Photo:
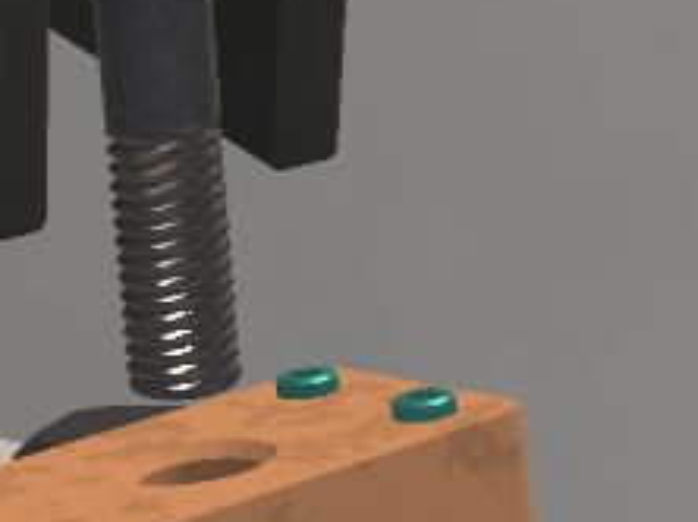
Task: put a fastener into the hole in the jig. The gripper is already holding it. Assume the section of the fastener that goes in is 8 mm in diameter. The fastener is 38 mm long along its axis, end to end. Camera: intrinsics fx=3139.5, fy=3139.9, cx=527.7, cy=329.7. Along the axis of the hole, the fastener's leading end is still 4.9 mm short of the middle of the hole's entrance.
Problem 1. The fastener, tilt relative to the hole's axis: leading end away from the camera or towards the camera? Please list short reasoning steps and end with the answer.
If it were straight, the fastener would be seen about 77° from end-on
It's seen about 71° from end-on
Its tail end leans 77 - 71 = 6° towards the camera, so its leading end points away from the camera
Answer: away
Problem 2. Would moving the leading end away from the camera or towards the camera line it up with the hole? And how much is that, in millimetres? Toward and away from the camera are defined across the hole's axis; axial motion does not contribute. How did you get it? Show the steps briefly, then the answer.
Leading end at (184, 382), hole at (197, 461)
Gap along the axis ≈ 4.9 mm
Pushed straight in, it lands at (195, 450)
Its miss has a component of 11.8 px away from the camera
Scale that way ≈ 3.68 px/mm
Offset = 11.8 / 3.68 = 3.2 mm
Answer: towards, 3.2 mm
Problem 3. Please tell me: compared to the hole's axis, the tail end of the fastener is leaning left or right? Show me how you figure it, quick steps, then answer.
Leading end at (184, 382)
20 mm back along its center line: (161, 100)
If it were straight, that would be at (142, 96)
The difference has a component of 18.1 px right
At about 15.0 px/mm, that's 18.1 / 15.0 = 1.2 mm
Its tail end leans asin(1.2 / 20) = 3° that way, so its leading end points left
Answer: right
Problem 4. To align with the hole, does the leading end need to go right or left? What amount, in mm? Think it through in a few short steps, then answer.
Leading end at (184, 382), hole at (197, 461)
Gap along the axis ≈ 4.9 mm
Pushed straight in, it lands at (195, 450)
Its miss has a component of 0.7 px left
Scale that way ≈ 14.66 px/mm
Offset = 0.7 / 14.66 = 0.0 mm
Answer: 0.0 mm
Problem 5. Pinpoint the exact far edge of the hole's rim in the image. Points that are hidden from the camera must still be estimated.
(195, 446)
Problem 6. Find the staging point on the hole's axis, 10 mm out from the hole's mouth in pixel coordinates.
(176, 319)
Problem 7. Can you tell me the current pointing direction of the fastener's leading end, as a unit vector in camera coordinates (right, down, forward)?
[0.04, 0.95, 0.32]
